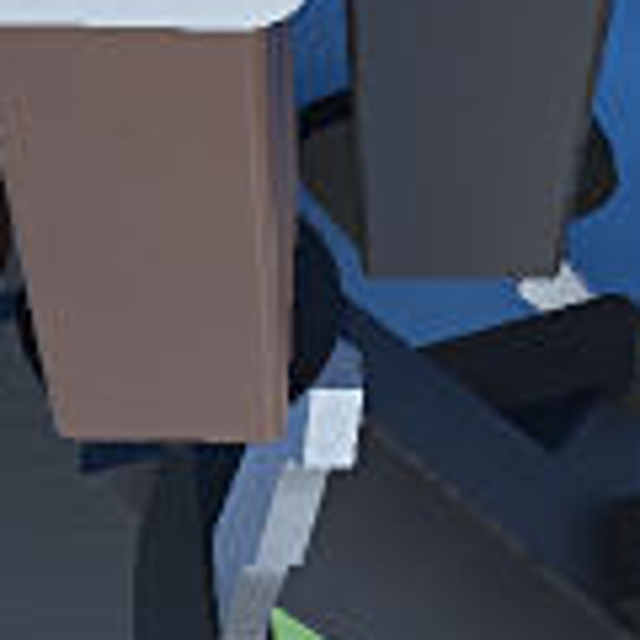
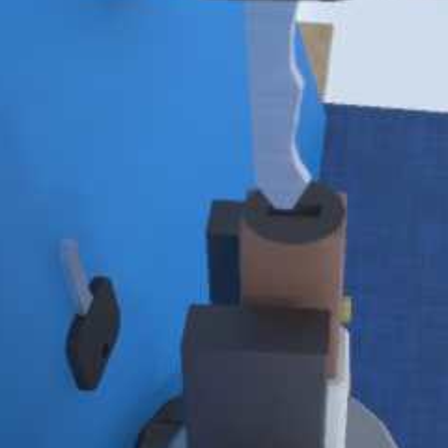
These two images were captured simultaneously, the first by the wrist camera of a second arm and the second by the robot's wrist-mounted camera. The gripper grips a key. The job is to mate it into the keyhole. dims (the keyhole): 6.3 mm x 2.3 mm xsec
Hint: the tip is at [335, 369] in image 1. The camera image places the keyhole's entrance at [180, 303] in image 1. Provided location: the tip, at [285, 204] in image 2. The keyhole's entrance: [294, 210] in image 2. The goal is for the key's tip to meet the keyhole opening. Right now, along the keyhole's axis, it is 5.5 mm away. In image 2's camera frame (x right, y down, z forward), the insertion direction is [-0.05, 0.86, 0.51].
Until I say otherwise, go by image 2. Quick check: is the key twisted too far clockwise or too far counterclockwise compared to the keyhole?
clockwise
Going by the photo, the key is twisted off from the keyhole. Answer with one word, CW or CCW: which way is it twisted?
CW
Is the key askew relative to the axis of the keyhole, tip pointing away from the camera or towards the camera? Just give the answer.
towards
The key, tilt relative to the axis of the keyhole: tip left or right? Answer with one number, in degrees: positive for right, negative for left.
+3.0
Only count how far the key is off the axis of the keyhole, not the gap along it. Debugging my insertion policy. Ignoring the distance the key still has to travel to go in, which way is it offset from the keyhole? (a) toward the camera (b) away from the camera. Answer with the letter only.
a
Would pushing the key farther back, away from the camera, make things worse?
No
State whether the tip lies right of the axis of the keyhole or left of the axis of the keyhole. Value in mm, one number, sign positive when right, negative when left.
-1.0
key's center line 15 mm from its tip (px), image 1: [269, 525]
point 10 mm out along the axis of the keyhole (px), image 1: [196, 441]
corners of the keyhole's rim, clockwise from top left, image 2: [268, 202], [321, 205], [320, 217], [266, 215]
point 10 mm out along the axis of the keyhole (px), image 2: [295, 141]
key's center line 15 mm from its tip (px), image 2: [279, 74]
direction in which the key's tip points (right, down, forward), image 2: [0.01, 0.95, 0.32]
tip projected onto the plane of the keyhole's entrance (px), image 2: [285, 242]
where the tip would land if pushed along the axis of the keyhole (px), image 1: [333, 291]
